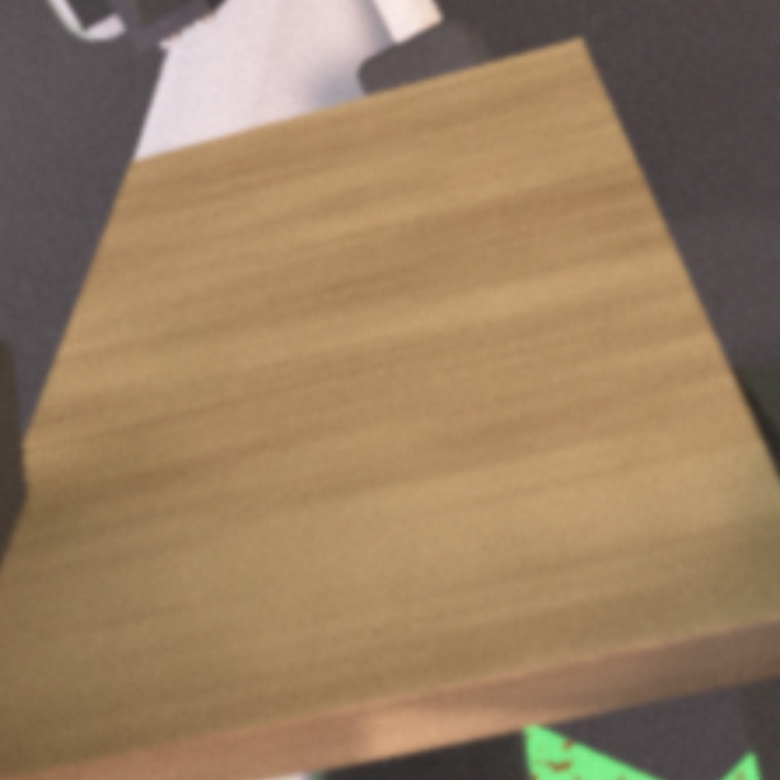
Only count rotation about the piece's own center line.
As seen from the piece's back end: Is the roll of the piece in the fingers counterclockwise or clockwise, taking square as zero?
counterclockwise
